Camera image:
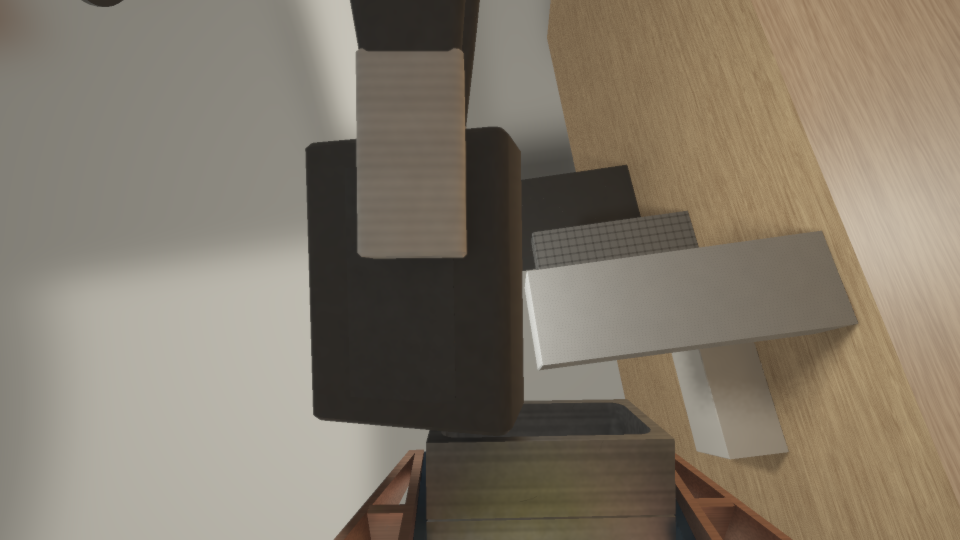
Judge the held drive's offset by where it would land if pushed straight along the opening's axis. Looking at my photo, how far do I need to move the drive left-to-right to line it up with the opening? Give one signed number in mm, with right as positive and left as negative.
+22.5 mm
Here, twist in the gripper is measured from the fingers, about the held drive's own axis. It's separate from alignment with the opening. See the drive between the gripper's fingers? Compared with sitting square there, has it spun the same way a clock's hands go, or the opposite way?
It has spun the same way as a clock's hands, by 15°.
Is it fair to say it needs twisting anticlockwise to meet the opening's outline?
Yes
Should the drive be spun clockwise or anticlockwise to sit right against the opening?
anticlockwise
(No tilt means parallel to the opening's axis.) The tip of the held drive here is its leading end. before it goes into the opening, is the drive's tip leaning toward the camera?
no
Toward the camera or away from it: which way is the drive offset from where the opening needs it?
Toward
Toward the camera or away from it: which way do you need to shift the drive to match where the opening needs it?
Away
